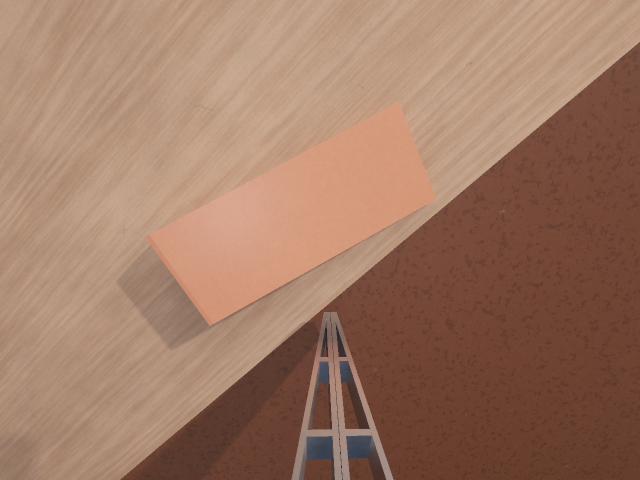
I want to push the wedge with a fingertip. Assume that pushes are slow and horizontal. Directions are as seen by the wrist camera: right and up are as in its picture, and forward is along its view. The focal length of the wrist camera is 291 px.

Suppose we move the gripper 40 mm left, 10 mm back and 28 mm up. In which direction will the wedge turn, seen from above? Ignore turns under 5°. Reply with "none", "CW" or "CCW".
CW
